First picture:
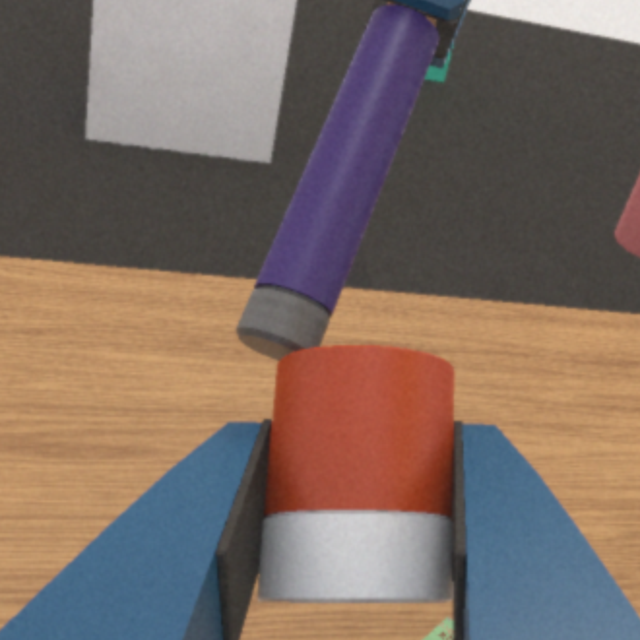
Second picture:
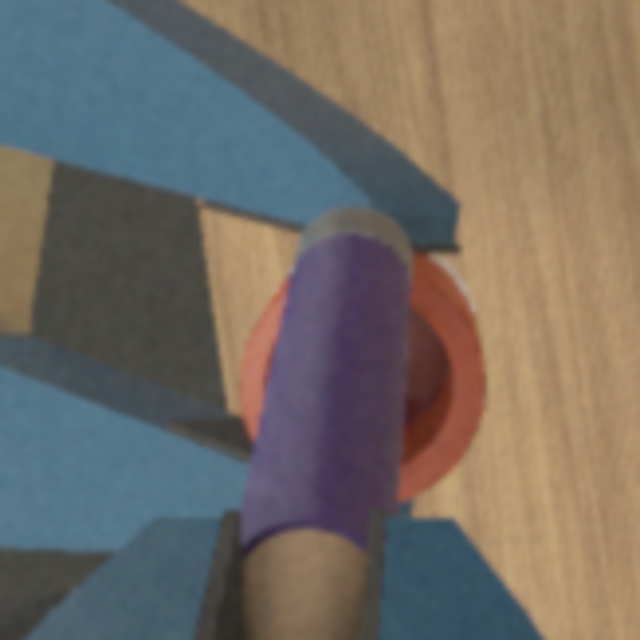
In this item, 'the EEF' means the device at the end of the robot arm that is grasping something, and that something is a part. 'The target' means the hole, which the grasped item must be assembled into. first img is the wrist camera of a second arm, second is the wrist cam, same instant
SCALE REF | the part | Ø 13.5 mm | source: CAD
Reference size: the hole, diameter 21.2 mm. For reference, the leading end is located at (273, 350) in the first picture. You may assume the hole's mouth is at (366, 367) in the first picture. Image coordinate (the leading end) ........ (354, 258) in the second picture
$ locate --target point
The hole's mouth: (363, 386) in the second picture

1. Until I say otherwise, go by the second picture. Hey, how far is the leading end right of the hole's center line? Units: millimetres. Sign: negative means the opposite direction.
-0.9

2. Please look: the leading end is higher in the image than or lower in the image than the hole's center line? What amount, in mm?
Higher, 15.1 mm

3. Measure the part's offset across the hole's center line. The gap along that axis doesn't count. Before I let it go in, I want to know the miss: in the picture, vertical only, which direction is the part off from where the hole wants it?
Up

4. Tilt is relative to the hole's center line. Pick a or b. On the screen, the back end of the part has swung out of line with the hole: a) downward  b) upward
a

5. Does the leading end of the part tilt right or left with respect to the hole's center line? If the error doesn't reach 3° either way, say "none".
none
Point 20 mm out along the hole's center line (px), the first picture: (372, 253)
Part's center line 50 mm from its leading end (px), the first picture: (376, 98)
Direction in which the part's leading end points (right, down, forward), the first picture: [-0.29, 0.87, -0.40]
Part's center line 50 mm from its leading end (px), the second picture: (323, 486)
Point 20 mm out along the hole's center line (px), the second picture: (356, 422)
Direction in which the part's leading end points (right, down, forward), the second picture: [-0.01, -0.34, 0.94]
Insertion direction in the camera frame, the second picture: [-0.02, -0.05, 1.00]
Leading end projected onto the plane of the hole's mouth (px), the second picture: (355, 256)
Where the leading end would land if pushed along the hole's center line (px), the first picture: (272, 361)

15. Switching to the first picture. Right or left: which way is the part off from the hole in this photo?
It's off to the left.
